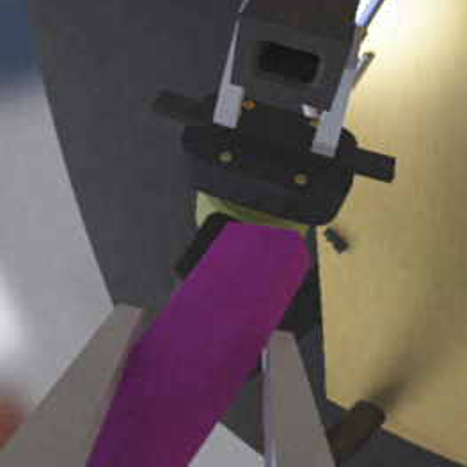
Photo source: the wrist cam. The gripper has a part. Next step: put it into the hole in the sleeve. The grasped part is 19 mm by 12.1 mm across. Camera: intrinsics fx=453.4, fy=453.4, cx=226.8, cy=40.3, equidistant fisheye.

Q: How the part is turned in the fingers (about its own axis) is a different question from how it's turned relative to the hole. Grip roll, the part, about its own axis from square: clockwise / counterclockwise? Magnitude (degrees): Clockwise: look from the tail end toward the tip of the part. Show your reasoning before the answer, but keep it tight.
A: Across its tip, its midline runs from (234, 237) to (307, 248)
Square in the fingers, that would run from (232, 224) to (307, 260)
So it's rolled about 28° counterclockwise
=> counterclockwise, 28 degrees

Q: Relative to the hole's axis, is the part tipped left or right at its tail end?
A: left

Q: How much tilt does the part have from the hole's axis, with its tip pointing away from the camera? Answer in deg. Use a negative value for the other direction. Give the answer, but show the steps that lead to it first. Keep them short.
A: If it were straight, the part would be seen about 61° from end-on
It's seen about 57° from end-on
Its tail end leans 61 - 57 = 4° towards the camera, so its tip points away from the camera
=> 4

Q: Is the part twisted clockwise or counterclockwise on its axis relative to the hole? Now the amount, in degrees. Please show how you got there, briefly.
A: Across its tip, its midline runs from (234, 237) to (307, 248)
Matched to the hole, that would run from (232, 224) to (307, 261)
So it's rolled about 30° counterclockwise
=> counterclockwise, 30 degrees

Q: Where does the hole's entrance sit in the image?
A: (287, 66)

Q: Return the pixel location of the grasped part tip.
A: (269, 243)

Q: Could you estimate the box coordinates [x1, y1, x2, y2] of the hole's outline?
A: [255, 42, 321, 88]

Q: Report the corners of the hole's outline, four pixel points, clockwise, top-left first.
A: (260, 42), (321, 58), (312, 88), (255, 72)

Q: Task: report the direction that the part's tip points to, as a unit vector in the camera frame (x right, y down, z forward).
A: [0.49, -0.42, 0.77]

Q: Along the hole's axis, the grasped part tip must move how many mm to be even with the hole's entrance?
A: 62.1 mm

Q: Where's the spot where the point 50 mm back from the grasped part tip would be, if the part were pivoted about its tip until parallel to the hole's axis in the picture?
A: (192, 456)

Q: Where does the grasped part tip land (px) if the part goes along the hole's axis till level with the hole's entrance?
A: (317, 75)
